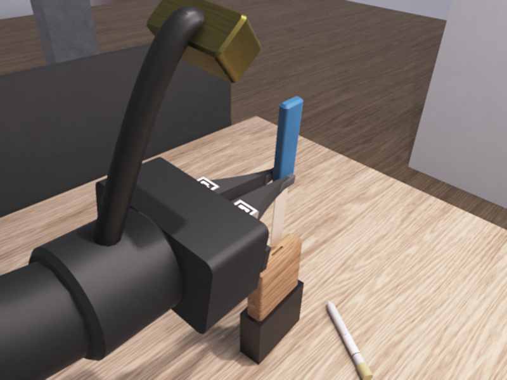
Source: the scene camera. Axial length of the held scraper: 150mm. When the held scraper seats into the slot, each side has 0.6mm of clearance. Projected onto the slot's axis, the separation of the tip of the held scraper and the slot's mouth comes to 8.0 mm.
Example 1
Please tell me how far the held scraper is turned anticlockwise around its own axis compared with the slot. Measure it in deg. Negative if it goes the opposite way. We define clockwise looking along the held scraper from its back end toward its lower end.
-4
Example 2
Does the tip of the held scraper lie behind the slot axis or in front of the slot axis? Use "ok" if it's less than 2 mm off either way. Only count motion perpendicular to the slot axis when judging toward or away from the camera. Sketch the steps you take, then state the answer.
Lower end at (275,244), slot at (277,250)
Gap along the axis ≈ 8.0 mm
Pushed straight in, it lands at (275,250)
Its miss has a component of 0.1 px away from the viewer
Scale that way ≈ 0.72 px/mm
Offset = 0.1 / 0.72 = 0.1 mm
So: ok
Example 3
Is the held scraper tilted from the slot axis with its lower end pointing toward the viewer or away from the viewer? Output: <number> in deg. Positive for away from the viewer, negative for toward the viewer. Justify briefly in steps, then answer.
Lower end at (275,244)
50 mm back along its center line: (280,204)
If it were straight, that would be at (278,201)
The difference has a component of 2.8 px toward the viewer
At about 0.68 px/mm, that's 2.8 / 0.68 = 4.1 mm
Its back end leans asin(4.1 / 50) = 5° that way, so its lower end points away from the viewer
So: 5
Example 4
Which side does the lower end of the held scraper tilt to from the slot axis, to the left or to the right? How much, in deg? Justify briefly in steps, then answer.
Lower end at (275,244)
50 mm back along its center line: (280,204)
If it were straight, that would be at (278,201)
The difference has a component of 1.8 px to the right
At about 1.15 px/mm, that's 1.8 / 1.15 = 1.6 mm
Its back end leans asin(1.6 / 50) = 2° that way, so its lower end points to the left
So: left, 2°
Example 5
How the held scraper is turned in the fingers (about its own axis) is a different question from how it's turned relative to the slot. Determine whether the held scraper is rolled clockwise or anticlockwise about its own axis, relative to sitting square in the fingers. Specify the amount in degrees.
clockwise, 4°
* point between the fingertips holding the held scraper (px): (285,174)
